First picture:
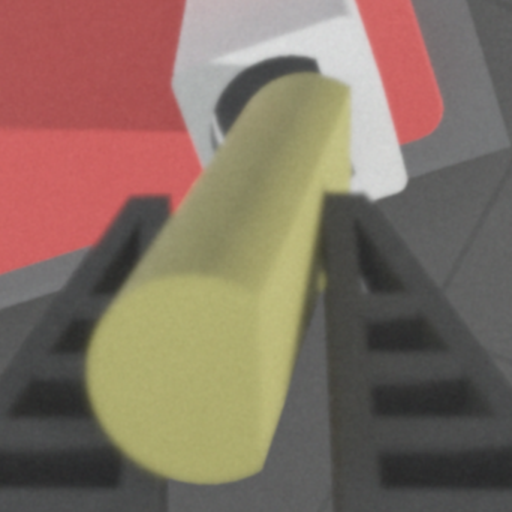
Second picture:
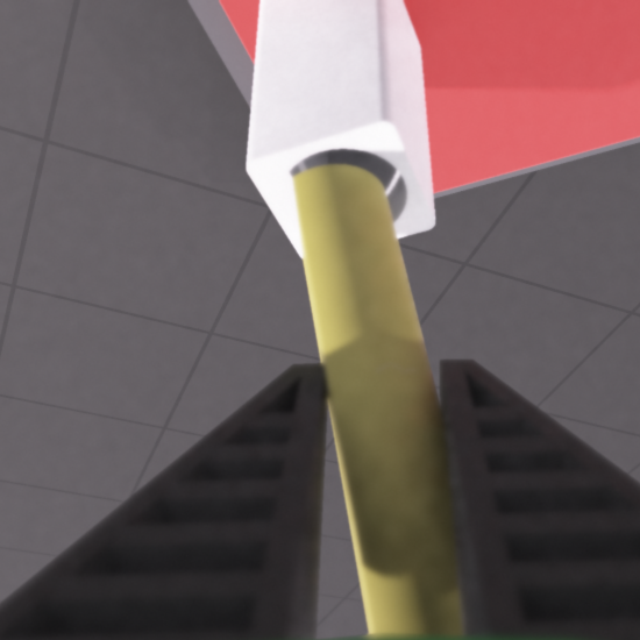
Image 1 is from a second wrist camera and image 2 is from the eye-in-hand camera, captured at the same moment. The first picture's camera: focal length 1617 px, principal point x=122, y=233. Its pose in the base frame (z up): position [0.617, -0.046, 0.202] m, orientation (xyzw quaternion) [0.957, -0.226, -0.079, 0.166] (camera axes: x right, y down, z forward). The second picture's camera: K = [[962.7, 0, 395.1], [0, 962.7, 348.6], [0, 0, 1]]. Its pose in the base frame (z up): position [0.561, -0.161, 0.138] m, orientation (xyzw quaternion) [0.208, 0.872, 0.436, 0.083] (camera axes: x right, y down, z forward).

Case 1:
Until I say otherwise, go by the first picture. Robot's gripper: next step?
Swing the gripped piece's rear end 8 degrees right and 3 degrees farther from the camera, pivoting on its tip. Roll it 18 degrees counterclockwise, as seen from its rear end. Move the gripped piece 1.7 mm left and 0.7 mm closer to the camera. Then slide it straight in.
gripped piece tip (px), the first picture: x=309, y=144
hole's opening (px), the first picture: x=290, y=131
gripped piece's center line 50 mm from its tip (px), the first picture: x=216, y=340
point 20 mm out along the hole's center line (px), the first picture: x=294, y=202
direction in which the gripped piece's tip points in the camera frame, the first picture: [0.23, -0.31, 0.92]
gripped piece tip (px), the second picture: x=329, y=207
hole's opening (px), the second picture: x=344, y=196
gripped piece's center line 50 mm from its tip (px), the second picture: x=412, y=611
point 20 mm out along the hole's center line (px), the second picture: x=344, y=325
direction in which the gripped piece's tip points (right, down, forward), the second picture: [-0.19, -0.81, 0.56]
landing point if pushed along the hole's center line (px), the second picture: x=329, y=193
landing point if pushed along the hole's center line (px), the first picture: x=308, y=137
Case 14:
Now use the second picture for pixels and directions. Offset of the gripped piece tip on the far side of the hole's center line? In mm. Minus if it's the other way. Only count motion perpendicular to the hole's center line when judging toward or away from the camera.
-0.5
